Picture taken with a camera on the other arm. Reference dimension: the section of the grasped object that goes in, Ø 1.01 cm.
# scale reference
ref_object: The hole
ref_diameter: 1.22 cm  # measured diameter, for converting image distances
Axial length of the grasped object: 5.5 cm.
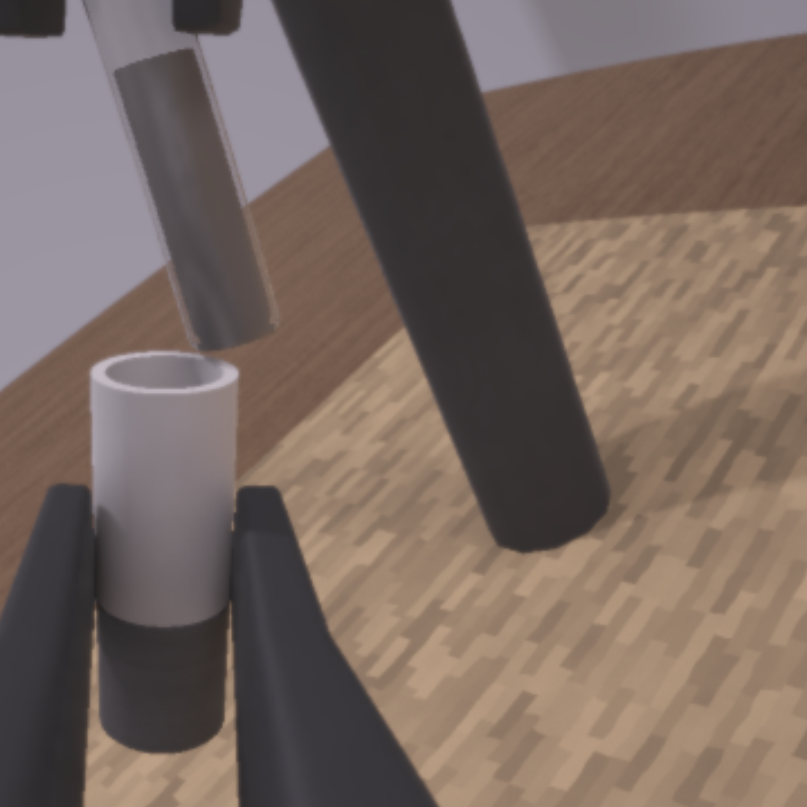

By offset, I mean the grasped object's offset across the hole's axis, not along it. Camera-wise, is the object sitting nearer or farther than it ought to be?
farther

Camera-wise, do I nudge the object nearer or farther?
nearer

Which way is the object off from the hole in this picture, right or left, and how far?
Right, 7 mm

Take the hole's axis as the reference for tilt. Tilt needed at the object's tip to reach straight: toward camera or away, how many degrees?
Away, 3°

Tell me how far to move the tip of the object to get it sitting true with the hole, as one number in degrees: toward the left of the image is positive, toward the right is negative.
17°
